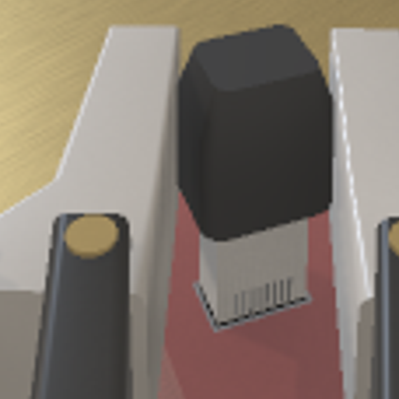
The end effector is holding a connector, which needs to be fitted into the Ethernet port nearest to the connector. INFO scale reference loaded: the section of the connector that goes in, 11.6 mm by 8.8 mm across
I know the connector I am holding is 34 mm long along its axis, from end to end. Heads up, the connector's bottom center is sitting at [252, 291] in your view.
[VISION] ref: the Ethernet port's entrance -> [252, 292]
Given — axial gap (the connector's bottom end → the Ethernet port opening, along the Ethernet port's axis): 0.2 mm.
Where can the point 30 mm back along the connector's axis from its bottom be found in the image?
[255, 85]
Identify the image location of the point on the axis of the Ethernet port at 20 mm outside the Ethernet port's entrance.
[253, 158]
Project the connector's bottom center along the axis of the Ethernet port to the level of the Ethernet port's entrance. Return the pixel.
[252, 292]
